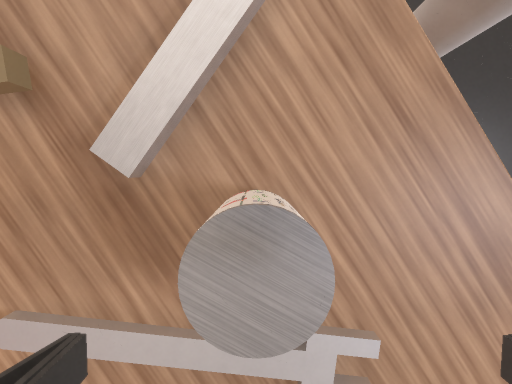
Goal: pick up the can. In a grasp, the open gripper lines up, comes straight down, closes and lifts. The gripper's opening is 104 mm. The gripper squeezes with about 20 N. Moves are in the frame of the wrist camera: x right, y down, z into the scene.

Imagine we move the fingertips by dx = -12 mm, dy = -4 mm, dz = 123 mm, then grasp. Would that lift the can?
Yes

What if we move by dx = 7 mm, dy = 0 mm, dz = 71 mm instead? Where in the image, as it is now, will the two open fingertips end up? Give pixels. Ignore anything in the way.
(181, 278) and (403, 279)
